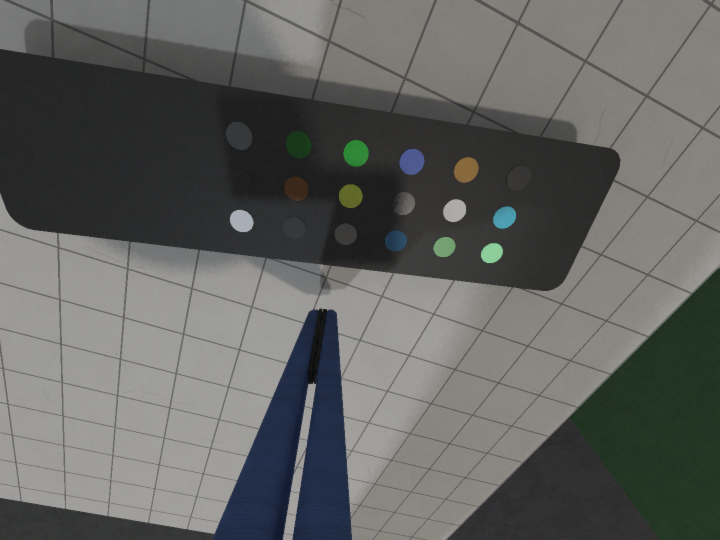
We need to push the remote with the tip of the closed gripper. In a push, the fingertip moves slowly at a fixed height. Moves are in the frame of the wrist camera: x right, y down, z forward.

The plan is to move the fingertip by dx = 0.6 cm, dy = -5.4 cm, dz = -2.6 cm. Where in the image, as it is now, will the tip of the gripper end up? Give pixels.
[333, 142]

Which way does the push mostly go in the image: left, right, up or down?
up

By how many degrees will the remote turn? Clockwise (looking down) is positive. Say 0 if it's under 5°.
-18
